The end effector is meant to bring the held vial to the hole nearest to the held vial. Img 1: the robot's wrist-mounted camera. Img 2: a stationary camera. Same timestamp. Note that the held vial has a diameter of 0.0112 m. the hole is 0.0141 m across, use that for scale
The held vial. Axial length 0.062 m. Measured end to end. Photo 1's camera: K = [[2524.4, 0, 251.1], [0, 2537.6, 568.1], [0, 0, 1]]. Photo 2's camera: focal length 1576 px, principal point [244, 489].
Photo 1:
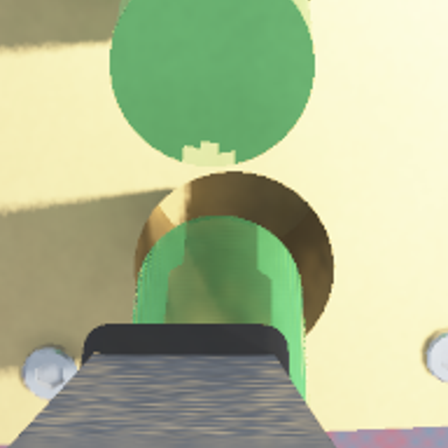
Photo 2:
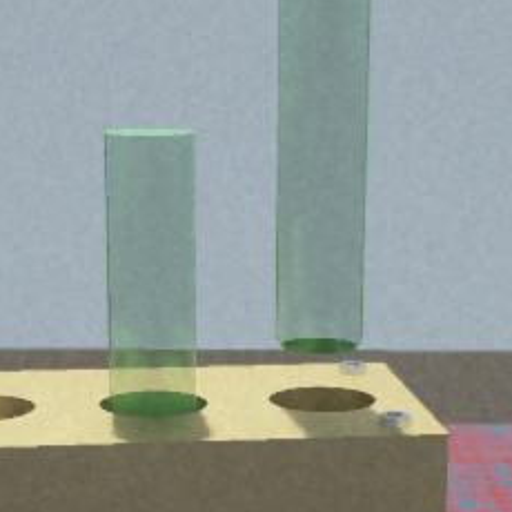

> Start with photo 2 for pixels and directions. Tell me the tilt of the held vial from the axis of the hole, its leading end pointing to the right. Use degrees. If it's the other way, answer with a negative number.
0
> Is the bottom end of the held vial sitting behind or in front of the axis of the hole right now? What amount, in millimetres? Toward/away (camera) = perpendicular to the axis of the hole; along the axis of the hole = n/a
1.1 mm in front
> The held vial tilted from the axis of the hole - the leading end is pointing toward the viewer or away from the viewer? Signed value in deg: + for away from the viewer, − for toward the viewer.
0
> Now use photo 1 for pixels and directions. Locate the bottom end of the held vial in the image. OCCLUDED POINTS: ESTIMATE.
[219, 291]
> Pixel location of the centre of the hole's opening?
[234, 269]
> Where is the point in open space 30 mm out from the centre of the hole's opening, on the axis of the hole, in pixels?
[231, 421]
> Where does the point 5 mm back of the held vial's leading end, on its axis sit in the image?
[218, 315]
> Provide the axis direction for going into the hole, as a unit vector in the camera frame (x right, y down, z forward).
[0.00, -0.41, 0.91]
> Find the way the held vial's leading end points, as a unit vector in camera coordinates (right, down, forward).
[0.00, -0.41, 0.91]
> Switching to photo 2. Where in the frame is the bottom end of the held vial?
[318, 345]
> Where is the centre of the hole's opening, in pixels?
[322, 399]
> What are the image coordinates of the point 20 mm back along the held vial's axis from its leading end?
[321, 188]
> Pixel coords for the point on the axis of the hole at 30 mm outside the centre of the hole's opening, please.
[326, 166]
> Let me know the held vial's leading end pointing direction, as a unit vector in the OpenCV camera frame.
[0.00, 0.96, 0.30]
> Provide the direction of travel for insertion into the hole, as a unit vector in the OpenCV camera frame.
[0.00, 0.96, 0.29]
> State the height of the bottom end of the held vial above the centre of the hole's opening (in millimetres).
7.3
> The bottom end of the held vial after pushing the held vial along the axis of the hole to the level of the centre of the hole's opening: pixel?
[317, 400]
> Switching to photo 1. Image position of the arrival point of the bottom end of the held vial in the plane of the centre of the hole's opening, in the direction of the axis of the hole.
[220, 259]
